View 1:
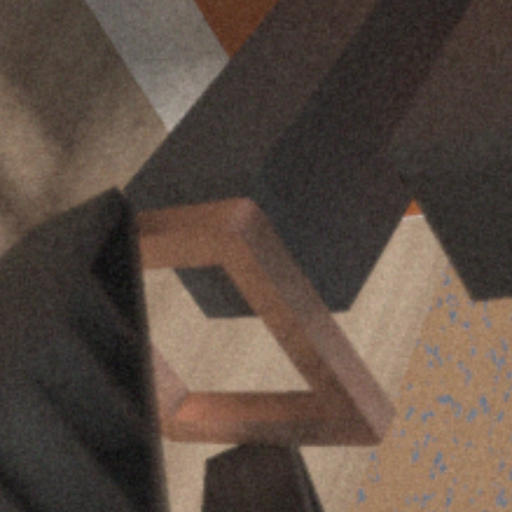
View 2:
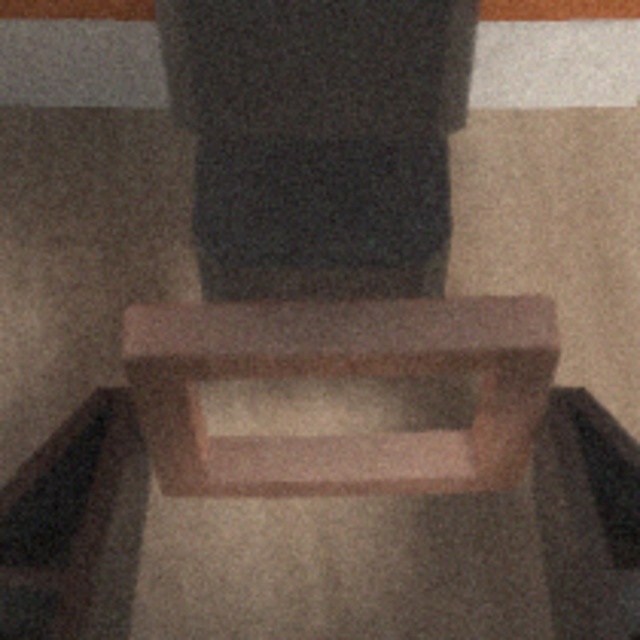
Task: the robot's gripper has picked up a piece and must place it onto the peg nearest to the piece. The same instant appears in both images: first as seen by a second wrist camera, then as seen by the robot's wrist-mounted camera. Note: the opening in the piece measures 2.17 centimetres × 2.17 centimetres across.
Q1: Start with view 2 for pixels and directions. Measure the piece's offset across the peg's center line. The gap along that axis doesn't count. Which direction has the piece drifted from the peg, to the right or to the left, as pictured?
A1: It has drifted to the right.
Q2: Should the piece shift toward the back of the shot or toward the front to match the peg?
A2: Toward the back
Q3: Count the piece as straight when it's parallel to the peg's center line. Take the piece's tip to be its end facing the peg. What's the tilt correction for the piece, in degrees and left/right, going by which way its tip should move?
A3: 1.5° right
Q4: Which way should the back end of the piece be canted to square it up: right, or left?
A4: It should be canted left.
